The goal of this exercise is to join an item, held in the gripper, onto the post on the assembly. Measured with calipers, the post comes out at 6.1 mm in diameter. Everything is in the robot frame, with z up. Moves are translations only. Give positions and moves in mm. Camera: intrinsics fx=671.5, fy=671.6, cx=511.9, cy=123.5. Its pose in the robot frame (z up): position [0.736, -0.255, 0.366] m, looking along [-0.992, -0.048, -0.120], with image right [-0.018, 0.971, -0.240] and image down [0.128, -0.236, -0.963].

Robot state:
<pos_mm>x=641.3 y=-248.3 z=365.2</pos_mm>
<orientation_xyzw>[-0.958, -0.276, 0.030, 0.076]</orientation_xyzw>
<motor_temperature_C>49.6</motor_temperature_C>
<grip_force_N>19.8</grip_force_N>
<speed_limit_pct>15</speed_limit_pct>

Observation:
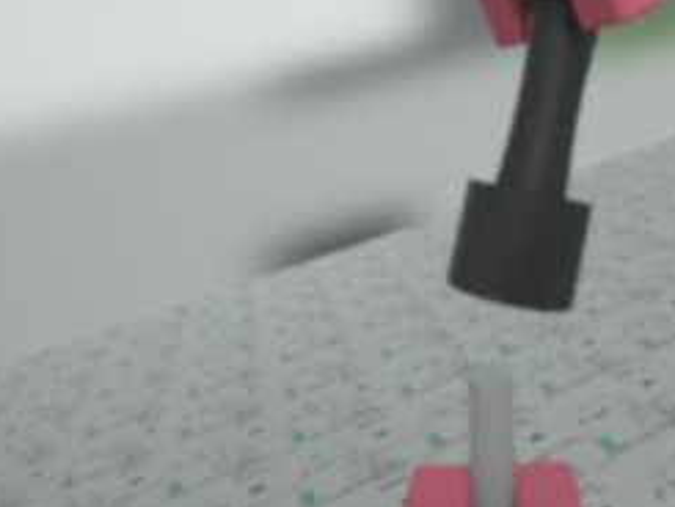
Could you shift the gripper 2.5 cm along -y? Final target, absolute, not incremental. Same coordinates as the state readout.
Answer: x=641.3 y=-273.3 z=365.2

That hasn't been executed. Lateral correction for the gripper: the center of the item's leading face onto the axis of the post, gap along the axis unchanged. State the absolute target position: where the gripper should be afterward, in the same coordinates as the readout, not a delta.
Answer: x=643.1 y=-250.6 z=365.7
